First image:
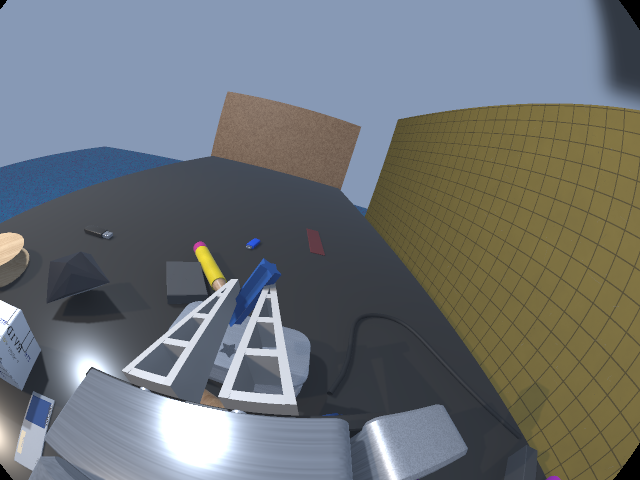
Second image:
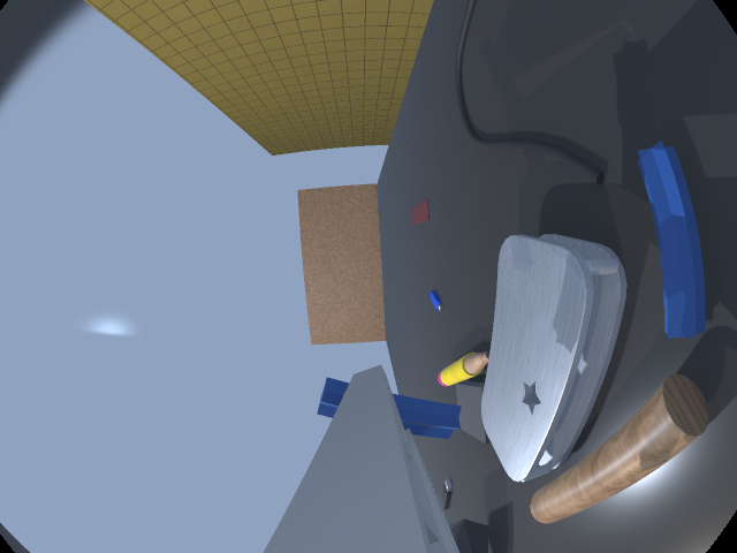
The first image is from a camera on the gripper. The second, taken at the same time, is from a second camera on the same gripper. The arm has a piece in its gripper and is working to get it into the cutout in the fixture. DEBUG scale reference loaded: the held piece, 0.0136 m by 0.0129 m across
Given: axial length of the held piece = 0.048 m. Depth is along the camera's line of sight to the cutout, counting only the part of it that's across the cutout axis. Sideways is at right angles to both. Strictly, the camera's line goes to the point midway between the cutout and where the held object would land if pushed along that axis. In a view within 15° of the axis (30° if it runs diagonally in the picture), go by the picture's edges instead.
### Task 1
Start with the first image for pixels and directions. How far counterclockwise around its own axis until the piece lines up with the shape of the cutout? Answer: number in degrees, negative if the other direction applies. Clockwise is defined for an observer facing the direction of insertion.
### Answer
-2
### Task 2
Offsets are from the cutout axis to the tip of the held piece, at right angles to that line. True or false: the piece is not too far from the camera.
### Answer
True
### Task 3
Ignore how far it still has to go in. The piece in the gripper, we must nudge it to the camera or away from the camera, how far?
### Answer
Away from the camera, 3 mm.
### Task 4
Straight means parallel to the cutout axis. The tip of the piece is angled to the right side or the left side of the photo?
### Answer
It is angled to the left side.
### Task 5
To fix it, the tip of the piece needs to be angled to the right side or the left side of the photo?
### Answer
It needs to be angled to the right side.
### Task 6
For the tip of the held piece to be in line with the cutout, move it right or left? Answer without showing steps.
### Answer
right
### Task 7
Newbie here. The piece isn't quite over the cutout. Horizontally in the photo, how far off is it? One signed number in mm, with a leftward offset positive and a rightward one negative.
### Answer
+1 mm
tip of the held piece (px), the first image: [231, 318]
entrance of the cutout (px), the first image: [229, 349]
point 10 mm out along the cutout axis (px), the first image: [230, 341]
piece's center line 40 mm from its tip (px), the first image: [263, 277]
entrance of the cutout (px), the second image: [530, 396]
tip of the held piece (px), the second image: [453, 420]
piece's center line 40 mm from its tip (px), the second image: [345, 400]
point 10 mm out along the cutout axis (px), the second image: [510, 402]
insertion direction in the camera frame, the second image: [1.00, -0.07, -0.01]
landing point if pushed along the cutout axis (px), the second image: [533, 402]
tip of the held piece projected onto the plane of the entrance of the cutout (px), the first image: [227, 352]
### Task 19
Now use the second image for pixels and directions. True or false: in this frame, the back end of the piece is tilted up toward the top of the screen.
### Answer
True
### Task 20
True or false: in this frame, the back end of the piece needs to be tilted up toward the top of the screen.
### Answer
False
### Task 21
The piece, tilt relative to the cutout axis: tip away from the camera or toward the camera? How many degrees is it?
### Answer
away, 14°
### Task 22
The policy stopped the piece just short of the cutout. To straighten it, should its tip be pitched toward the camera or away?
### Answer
Its tip should be pitched toward the camera.
